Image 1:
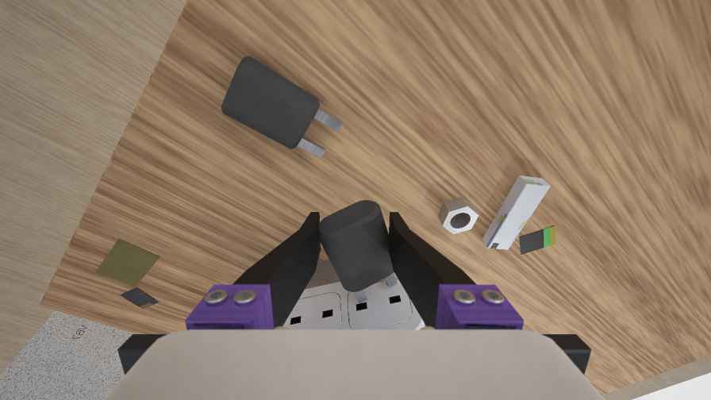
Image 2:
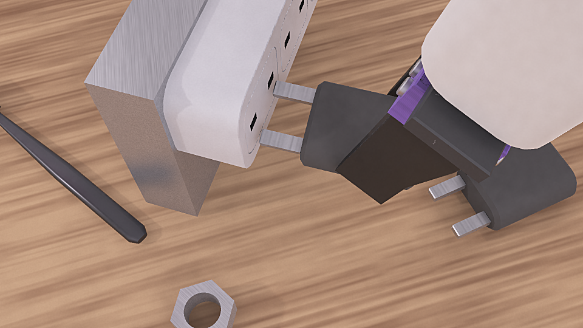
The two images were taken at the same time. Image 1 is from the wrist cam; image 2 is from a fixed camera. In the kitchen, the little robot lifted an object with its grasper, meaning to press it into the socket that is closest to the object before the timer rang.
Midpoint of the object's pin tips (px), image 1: (377, 292)
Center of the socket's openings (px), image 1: (378, 303)
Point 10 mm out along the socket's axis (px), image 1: (375, 293)
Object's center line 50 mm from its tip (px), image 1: (355, 237)
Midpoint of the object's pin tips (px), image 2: (267, 112)
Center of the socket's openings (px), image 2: (262, 100)
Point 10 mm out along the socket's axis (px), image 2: (285, 106)
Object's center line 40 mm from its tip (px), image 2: (359, 133)
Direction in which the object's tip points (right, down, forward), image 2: [-0.97, -0.23, 0.11]
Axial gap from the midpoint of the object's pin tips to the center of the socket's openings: 2 mm
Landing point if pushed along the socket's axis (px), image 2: (262, 111)
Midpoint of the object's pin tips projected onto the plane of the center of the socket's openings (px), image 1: (378, 294)

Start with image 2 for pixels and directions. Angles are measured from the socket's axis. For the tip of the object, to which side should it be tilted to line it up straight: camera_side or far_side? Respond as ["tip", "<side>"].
["tip", "far_side"]

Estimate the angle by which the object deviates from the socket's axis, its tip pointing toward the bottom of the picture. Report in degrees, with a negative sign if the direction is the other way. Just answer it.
+1

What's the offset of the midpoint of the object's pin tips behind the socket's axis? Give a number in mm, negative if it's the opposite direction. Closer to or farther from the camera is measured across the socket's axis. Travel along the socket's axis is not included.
+5

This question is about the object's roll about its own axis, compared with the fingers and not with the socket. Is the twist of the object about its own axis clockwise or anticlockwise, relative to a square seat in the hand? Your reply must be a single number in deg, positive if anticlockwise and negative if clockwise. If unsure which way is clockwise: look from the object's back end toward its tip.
+21

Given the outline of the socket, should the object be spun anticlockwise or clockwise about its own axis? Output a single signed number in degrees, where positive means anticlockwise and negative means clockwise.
-17

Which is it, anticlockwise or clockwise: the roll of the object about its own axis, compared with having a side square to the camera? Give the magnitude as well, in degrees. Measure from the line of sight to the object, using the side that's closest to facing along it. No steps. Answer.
Clockwise, 15°

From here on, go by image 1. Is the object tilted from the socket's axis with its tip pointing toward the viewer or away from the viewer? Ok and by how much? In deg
Toward, 3°

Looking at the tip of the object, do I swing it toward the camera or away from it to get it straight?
Away
